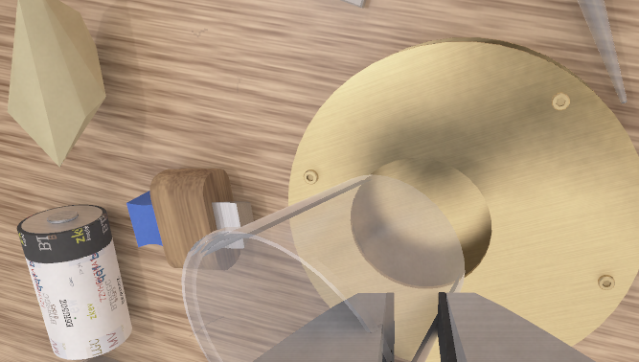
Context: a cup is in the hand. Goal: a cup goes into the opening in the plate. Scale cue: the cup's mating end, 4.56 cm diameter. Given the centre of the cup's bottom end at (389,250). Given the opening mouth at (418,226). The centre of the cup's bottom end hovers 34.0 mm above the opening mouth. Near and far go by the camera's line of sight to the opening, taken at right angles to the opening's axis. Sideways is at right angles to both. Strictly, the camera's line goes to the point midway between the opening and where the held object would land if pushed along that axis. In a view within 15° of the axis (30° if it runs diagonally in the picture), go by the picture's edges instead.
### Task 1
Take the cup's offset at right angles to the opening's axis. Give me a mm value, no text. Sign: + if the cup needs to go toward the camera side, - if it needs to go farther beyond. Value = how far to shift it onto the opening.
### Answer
-5.9
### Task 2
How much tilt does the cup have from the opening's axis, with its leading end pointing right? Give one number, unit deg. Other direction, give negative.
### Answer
+15
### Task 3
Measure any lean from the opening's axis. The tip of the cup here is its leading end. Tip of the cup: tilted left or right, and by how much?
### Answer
Right by 15°
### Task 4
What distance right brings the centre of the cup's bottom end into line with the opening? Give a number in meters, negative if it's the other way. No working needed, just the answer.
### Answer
+0.0054
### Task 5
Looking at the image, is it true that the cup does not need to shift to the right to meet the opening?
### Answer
No
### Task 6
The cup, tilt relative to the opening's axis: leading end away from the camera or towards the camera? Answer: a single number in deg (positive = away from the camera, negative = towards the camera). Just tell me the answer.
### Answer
-12
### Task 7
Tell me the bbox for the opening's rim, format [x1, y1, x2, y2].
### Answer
[350, 158, 491, 288]
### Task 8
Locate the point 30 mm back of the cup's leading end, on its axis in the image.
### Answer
(325,310)
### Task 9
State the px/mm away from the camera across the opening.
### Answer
2.6
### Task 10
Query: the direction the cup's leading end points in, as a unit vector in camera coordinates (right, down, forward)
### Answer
[0.52, -0.42, 0.75]
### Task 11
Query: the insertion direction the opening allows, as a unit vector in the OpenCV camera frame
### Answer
[0.22, -0.37, 0.90]
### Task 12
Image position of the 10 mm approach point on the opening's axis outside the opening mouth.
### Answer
(414,238)
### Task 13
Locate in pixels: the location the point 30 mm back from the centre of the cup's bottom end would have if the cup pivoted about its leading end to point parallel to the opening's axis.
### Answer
(361,308)
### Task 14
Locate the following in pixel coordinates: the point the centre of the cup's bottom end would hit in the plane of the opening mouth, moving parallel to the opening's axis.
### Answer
(410,205)
